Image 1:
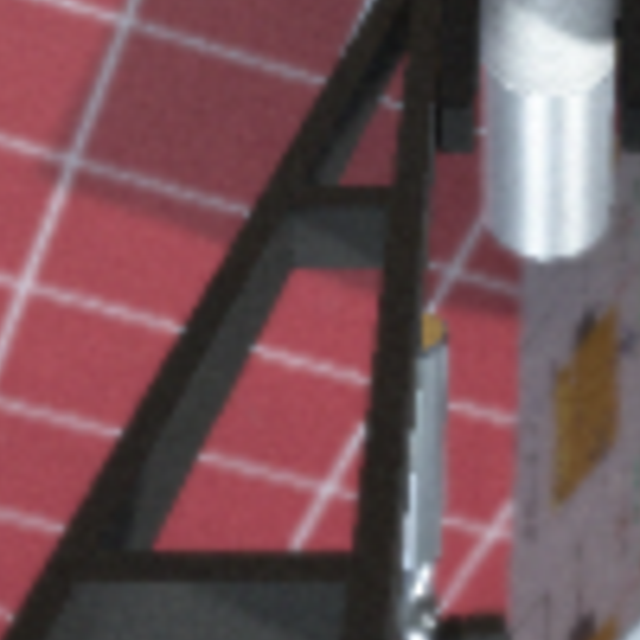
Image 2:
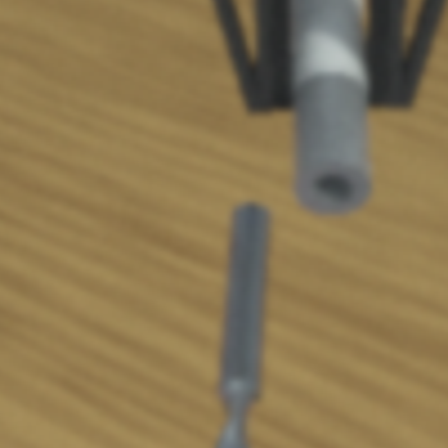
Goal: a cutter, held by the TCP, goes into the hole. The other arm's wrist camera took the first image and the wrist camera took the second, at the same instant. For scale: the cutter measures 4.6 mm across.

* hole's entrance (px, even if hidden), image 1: (546, 212)
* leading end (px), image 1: (418, 330)
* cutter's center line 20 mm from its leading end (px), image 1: (414, 507)
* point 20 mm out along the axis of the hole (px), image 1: (544, 397)
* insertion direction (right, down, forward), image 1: [0.01, -0.80, -0.61]
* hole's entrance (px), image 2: (333, 189)
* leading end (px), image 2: (251, 213)
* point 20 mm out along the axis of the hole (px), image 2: (337, 324)
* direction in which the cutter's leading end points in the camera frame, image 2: [0.05, -0.81, 0.58]
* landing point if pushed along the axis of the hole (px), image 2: (252, 164)
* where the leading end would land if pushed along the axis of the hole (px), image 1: (415, 256)

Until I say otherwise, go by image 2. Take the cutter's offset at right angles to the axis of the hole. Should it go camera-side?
No.

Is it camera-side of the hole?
Yes.

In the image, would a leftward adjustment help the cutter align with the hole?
No

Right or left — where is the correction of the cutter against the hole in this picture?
Right

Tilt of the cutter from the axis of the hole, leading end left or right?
right

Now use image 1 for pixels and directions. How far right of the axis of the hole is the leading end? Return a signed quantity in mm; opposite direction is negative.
-9

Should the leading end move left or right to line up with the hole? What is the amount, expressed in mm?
9 mm right
